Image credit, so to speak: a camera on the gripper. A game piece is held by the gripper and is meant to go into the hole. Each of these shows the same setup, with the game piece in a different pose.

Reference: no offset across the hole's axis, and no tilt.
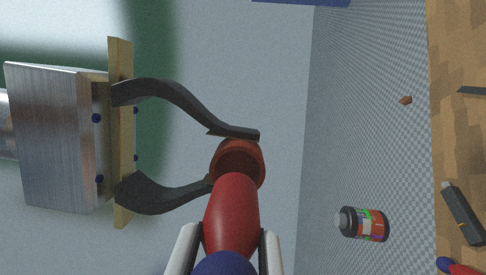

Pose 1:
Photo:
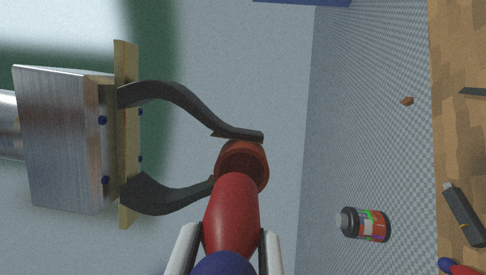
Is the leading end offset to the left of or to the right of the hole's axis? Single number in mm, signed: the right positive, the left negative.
-2.0

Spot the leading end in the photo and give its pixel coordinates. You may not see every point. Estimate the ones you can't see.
(235, 192)

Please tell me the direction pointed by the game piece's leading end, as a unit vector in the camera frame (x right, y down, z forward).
[0.02, -0.26, 0.96]

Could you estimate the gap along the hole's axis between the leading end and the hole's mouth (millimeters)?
20.2 mm

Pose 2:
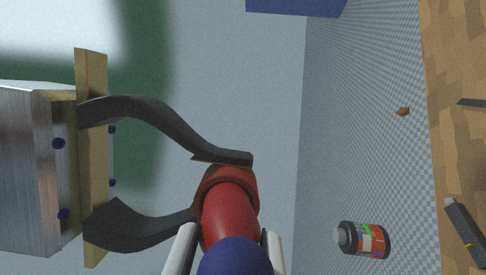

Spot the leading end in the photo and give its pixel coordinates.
(226, 204)

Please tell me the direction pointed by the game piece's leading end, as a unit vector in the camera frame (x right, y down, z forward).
[-0.13, -0.06, 0.99]

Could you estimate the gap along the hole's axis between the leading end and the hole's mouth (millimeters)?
2.0 mm

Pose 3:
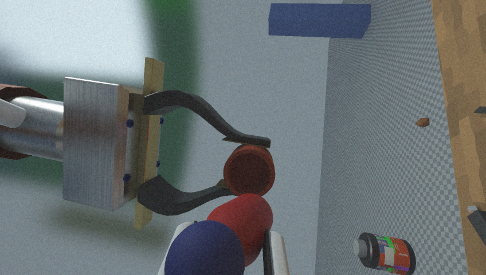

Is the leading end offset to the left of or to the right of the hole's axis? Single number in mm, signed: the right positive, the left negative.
+4.2

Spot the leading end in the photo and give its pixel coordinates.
(250, 216)

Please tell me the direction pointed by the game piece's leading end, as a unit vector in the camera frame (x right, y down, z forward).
[0.26, 0.13, 0.96]

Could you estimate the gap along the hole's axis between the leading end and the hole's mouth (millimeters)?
29.4 mm

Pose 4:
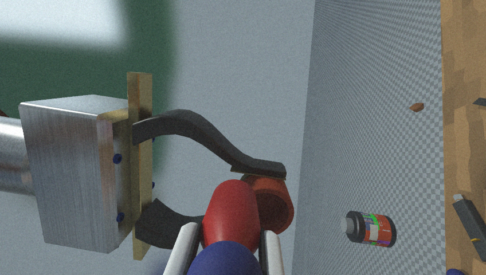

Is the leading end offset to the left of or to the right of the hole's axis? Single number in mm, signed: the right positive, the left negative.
-13.8

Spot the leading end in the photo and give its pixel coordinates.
(234, 200)

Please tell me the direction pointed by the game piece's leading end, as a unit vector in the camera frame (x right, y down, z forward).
[0.00, -0.12, 0.99]

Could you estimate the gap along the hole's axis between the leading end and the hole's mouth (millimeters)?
10.7 mm

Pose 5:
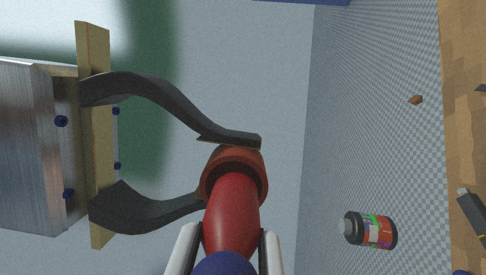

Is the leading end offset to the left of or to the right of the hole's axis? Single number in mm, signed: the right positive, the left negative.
+0.8

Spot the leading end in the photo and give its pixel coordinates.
(235, 191)

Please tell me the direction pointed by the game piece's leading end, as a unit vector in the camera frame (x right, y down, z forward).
[0.02, -0.26, 0.96]

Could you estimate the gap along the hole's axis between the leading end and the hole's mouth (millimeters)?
0.2 mm

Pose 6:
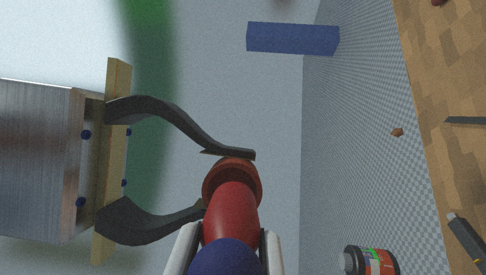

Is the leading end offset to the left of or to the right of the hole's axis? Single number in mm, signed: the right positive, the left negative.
+1.3

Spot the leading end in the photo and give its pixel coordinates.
(233, 202)

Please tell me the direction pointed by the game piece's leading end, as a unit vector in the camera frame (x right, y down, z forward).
[-0.01, -0.08, 1.00]

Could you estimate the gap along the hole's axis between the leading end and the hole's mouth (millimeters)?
10.6 mm

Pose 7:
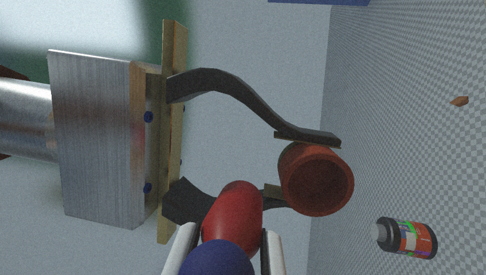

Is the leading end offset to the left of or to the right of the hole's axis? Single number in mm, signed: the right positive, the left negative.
-32.3

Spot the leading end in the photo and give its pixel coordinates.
(240, 201)

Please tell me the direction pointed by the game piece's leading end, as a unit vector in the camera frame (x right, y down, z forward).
[0.11, -0.10, 0.99]

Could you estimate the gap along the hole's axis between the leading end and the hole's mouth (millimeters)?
1.6 mm
